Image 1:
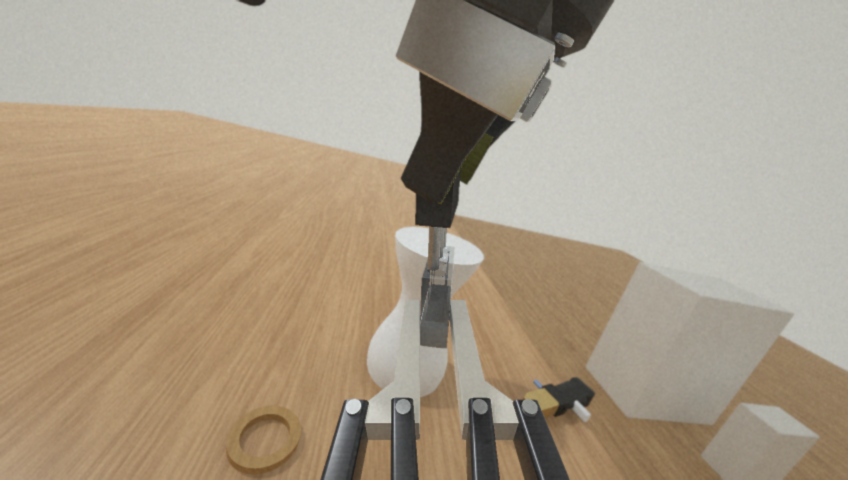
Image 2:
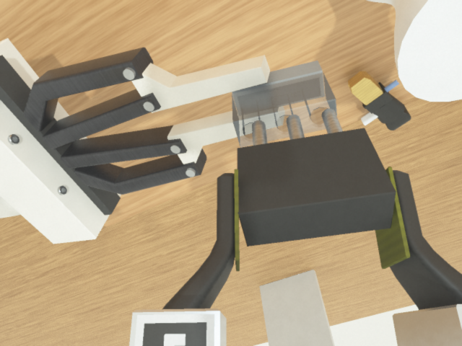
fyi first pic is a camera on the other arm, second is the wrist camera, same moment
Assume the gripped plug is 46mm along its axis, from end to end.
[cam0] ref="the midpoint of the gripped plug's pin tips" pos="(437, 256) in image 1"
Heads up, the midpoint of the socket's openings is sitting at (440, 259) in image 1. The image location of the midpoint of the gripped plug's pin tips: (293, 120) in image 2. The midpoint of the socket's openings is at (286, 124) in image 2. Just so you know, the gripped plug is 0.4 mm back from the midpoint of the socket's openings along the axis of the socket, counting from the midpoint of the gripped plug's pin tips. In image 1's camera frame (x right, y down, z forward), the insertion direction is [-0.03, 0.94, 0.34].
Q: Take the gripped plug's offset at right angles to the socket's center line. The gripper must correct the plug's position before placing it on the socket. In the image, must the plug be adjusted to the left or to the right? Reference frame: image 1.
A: To the right
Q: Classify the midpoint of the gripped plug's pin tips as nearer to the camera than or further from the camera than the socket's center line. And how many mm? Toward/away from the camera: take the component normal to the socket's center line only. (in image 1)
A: 2.7 mm further
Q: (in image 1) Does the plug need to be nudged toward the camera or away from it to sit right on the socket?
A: Toward it
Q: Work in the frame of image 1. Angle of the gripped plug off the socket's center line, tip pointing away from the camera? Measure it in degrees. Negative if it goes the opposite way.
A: +1
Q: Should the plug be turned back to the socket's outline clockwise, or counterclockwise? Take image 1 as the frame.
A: counterclockwise
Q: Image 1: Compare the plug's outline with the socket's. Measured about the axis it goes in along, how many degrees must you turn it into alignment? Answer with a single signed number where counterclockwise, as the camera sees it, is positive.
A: +3 degrees
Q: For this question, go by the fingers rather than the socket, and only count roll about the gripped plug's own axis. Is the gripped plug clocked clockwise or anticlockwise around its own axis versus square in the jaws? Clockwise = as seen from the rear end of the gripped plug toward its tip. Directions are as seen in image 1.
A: Anticlockwise
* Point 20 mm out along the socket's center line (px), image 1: (442, 214)
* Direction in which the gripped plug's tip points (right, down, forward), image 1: [-0.03, 0.93, 0.36]
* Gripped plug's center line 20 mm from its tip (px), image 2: (301, 156)
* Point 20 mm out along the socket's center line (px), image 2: (294, 160)
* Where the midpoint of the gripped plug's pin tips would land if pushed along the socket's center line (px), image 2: (292, 119)
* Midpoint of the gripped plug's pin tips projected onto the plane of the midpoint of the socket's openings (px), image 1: (437, 257)
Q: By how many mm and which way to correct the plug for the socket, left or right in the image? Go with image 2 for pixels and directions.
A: 2.7 mm left
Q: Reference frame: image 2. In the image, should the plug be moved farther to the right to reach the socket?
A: No
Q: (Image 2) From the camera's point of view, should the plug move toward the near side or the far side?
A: Toward the far side.
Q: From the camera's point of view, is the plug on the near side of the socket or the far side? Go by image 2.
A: The near side.
